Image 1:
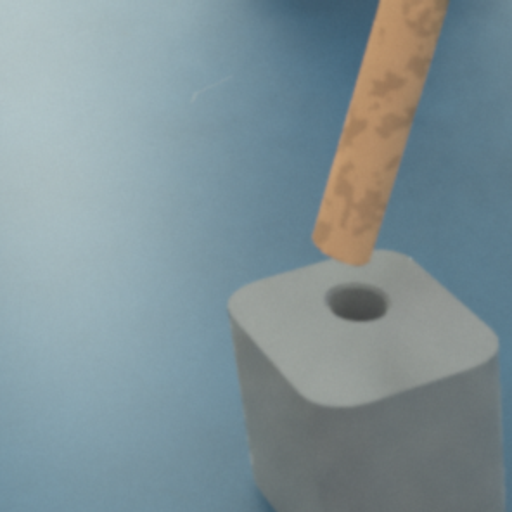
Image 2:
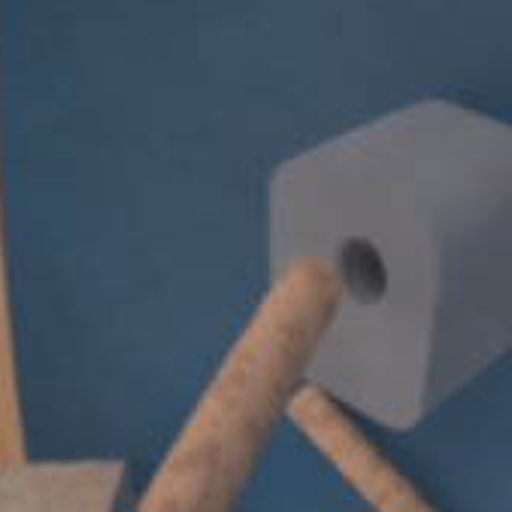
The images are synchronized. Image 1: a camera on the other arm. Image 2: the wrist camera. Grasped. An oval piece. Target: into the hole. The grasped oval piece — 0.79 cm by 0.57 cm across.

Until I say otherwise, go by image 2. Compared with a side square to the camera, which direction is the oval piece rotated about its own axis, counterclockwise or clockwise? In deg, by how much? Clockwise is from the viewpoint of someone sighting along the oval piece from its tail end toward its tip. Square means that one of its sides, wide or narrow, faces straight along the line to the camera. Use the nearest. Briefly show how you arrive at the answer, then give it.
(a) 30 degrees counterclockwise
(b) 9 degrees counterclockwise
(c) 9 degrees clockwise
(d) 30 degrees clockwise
Across its tip, its midline runs from [286, 283] to [341, 290]
Square to the camera, that would run from [288, 272] to [338, 301]
So it's rolled about 30° counterclockwise
Answer: a
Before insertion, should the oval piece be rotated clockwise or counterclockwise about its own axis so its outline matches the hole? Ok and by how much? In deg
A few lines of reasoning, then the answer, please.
Across its tip, its midline runs from [286, 283] to [341, 290]
Matched to the hole, that would run from [286, 281] to [341, 292]
So it's rolled about 5° counterclockwise
Answer: clockwise, 5 degrees
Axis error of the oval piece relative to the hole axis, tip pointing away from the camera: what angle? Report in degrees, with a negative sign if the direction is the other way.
15
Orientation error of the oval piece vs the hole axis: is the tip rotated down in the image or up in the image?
up
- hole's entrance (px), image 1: [357, 301]
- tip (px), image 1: [340, 251]
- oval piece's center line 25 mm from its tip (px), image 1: [407, 25]
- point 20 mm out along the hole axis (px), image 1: [340, 130]
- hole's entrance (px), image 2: [359, 274]
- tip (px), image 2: [313, 286]
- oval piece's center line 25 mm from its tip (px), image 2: [208, 467]
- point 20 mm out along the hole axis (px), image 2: [215, 369]
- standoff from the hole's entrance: 5.9 mm
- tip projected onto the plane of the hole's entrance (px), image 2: [353, 262]
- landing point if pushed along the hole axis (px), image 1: [345, 299]
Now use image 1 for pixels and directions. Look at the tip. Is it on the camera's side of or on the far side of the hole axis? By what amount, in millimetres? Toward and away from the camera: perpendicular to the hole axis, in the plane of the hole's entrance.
far side, 0.7 mm
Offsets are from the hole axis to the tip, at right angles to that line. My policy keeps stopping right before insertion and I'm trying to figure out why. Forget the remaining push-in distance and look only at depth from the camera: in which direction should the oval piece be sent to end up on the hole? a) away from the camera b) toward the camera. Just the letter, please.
b
